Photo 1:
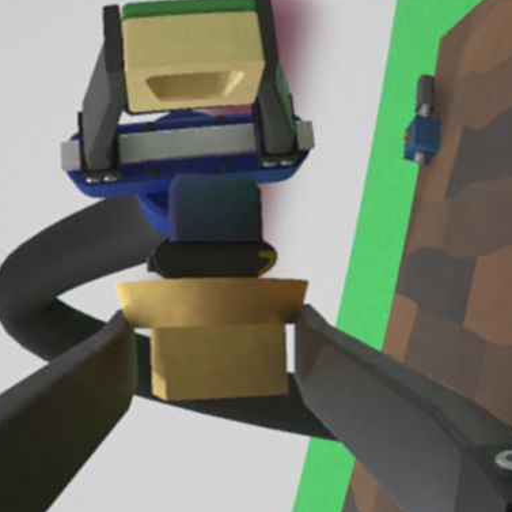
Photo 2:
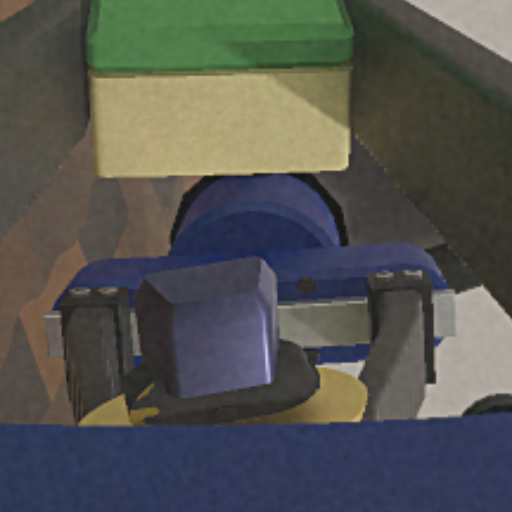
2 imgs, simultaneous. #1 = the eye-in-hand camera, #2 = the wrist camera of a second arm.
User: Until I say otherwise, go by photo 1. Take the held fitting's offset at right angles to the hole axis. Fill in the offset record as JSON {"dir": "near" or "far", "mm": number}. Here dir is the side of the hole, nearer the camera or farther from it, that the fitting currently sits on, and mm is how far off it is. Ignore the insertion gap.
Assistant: {"dir": "far", "mm": 1.7}

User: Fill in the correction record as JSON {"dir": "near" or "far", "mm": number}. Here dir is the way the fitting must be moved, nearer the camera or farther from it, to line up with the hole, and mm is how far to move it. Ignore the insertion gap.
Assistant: {"dir": "near", "mm": 1.7}

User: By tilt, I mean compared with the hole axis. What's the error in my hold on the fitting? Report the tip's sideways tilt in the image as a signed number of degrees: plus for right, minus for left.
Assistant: 5°

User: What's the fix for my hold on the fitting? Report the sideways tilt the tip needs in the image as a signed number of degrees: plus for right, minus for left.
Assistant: -5°

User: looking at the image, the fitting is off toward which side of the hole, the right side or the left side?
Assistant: the right side

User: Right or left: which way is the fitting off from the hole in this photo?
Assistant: It's off to the right.

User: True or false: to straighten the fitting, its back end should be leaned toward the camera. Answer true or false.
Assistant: true
